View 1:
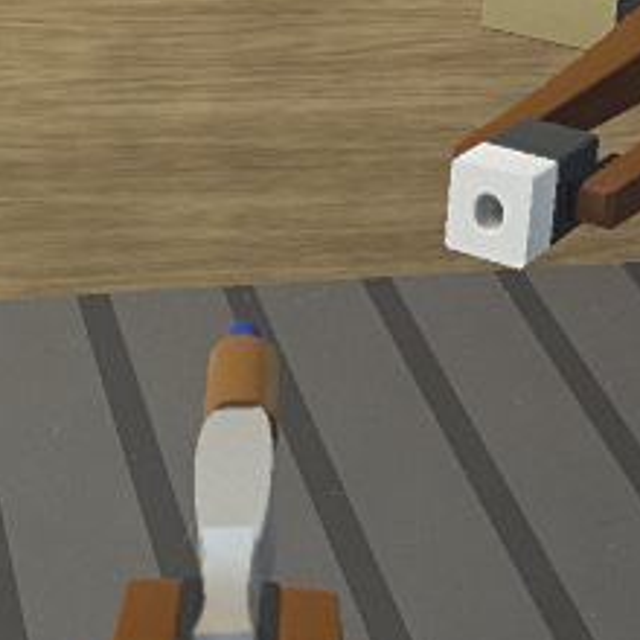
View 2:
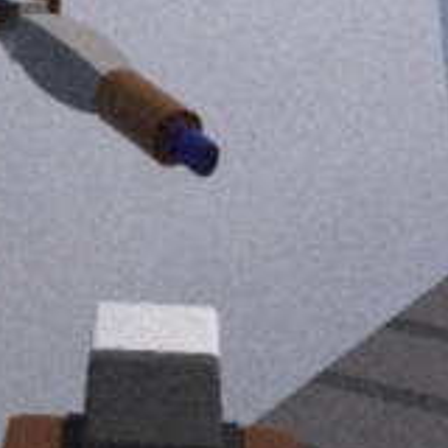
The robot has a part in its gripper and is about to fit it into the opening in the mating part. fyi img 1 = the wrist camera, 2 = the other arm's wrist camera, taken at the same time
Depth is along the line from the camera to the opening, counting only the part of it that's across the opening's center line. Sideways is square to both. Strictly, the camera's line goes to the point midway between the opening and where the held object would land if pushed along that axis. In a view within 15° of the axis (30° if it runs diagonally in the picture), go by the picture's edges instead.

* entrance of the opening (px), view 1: [488, 213]
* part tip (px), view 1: [245, 338]
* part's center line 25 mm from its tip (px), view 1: [239, 447]
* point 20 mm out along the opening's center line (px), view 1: [417, 260]
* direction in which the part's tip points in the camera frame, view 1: [0.05, -0.28, 0.96]
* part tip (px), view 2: [207, 160]
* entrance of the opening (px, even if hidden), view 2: [152, 365]
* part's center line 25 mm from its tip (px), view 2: [106, 87]
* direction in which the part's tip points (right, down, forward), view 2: [0.52, 0.26, -0.81]
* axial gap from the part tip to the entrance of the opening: 49.5 mm
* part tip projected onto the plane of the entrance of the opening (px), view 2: [218, 382]
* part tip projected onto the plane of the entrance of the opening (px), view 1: [444, 211]
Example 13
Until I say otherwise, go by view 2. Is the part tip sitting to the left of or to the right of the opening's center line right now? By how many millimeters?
6.4 mm right
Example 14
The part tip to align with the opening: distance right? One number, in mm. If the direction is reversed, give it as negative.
-6.4
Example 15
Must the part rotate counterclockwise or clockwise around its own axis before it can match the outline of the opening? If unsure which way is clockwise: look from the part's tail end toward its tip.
clockwise
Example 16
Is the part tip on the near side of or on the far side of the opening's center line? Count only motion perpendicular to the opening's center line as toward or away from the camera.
far side
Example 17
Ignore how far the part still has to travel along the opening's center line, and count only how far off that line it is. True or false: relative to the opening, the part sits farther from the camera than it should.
True
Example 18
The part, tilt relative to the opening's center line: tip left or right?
right
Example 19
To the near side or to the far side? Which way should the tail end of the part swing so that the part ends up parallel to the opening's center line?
far side
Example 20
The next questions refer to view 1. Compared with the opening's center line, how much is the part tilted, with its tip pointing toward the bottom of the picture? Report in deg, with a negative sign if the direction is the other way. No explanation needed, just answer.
-21
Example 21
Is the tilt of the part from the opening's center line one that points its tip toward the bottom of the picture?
no
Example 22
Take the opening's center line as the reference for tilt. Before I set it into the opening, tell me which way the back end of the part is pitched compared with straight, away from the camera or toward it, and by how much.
Toward the camera by 25°
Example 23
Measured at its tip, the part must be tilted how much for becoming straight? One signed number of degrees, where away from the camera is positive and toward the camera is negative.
-25°
